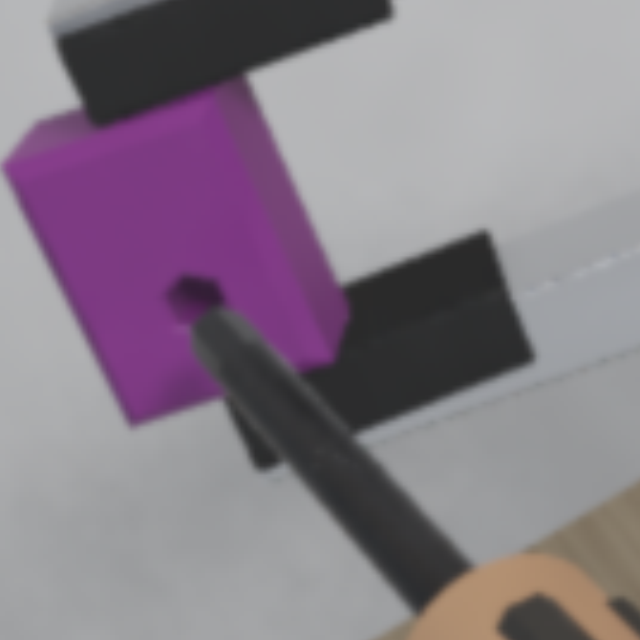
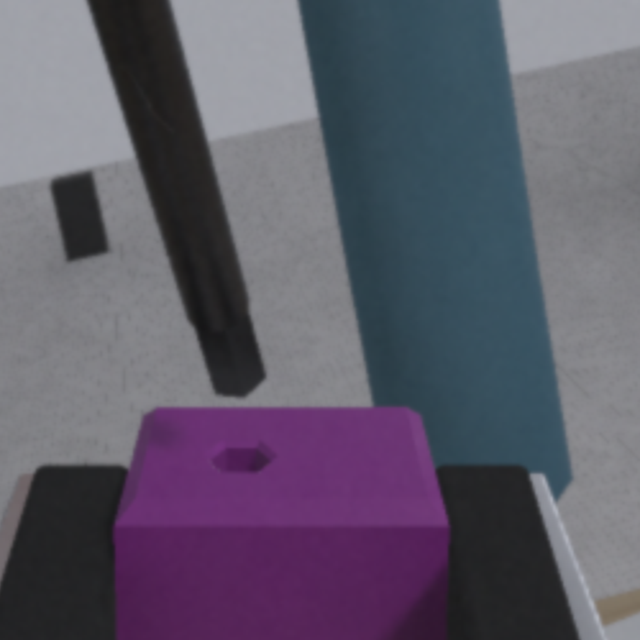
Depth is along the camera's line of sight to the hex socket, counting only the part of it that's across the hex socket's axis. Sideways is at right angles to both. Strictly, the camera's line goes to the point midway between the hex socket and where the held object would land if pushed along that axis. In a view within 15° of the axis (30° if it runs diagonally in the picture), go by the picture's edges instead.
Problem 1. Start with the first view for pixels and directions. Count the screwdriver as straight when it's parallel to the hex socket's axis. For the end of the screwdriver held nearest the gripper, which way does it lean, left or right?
right
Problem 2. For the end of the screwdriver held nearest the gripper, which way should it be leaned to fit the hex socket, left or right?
left
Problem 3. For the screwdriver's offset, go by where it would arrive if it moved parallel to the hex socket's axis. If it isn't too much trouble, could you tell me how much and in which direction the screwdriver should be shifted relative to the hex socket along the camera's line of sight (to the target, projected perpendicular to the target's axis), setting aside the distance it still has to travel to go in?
3.0 mm away from the camera
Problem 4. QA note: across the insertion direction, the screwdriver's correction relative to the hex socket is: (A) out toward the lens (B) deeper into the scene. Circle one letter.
B
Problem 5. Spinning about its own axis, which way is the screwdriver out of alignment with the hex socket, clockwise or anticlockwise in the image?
It's out clockwise.
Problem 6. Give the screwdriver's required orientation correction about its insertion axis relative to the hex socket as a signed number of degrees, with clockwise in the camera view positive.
-16.6°
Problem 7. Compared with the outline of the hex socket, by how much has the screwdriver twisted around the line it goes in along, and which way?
Clockwise, 16.6°.
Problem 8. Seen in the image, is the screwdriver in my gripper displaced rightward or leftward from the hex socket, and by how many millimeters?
Rightward, 3.0 mm
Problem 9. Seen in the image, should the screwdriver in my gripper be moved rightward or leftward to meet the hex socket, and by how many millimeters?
Leftward, 3.0 mm
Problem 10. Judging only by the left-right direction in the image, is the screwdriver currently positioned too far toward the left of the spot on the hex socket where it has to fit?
No
